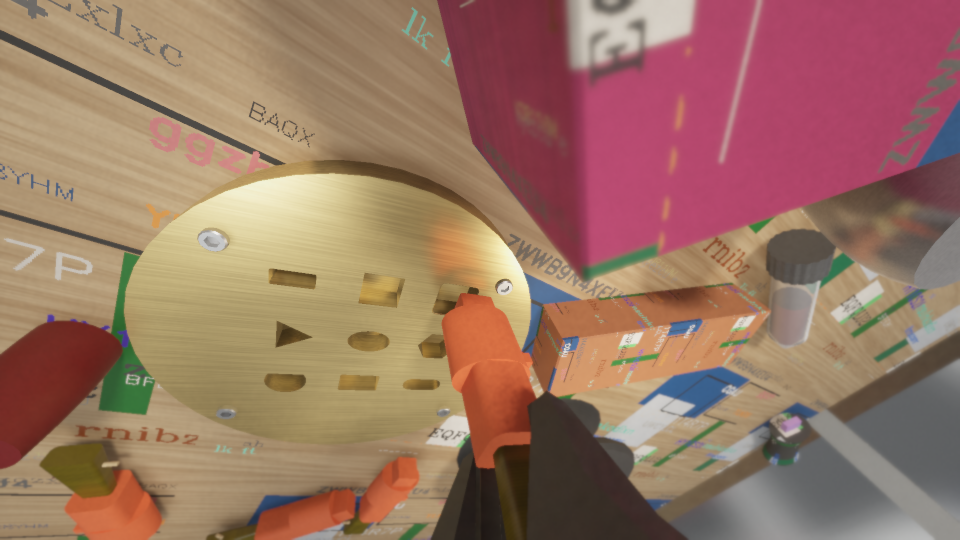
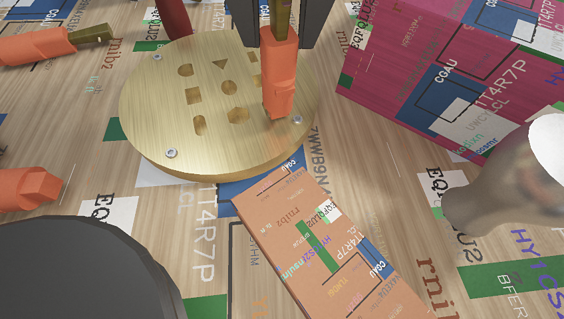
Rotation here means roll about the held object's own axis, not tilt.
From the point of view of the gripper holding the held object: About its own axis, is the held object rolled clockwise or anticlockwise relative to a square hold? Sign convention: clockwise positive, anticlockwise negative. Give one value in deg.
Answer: -20
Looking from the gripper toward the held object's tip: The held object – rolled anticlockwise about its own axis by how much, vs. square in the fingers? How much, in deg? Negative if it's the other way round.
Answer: +20
